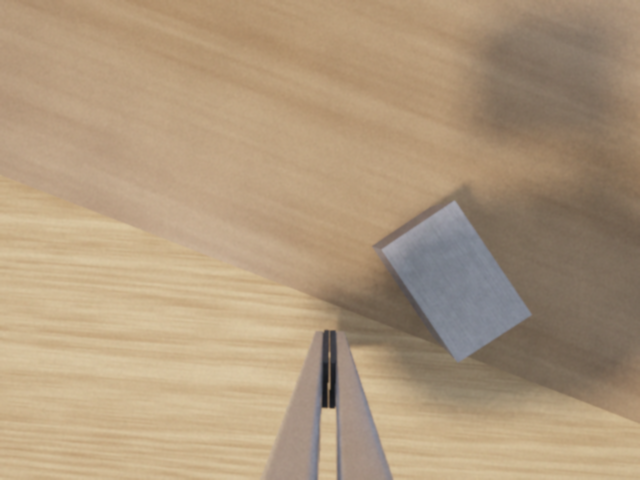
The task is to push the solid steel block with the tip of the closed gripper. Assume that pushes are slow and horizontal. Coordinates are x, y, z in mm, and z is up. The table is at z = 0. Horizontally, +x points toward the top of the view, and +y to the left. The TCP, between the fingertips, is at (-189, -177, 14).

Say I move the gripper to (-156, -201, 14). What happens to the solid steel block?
It slides, and turns clockwise by about 30° (seen from above).

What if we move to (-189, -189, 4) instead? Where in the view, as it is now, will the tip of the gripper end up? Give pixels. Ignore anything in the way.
(361, 343)

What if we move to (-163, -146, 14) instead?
(241, 276)
